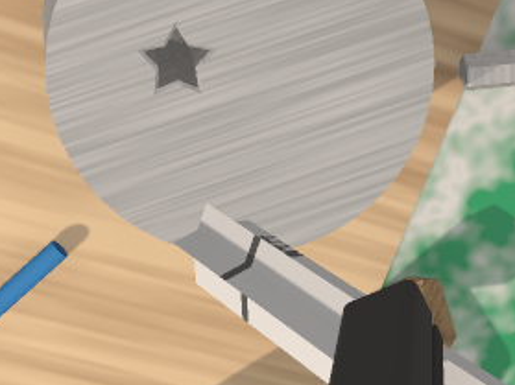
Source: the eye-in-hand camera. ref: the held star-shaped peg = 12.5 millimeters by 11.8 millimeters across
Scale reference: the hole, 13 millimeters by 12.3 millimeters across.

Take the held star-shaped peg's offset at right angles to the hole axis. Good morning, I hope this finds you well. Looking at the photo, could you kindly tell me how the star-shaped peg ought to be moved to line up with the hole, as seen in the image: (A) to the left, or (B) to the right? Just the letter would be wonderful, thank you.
B
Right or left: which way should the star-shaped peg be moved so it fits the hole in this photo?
right
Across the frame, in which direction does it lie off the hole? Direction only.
left
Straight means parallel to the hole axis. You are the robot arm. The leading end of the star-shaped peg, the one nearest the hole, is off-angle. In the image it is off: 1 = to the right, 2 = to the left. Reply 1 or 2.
2
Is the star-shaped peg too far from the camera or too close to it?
Too far from the camera, by 3.6 mm.
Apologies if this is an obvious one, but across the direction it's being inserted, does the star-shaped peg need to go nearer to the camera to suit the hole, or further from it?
nearer
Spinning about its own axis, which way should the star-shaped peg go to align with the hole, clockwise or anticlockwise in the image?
It should go clockwise.
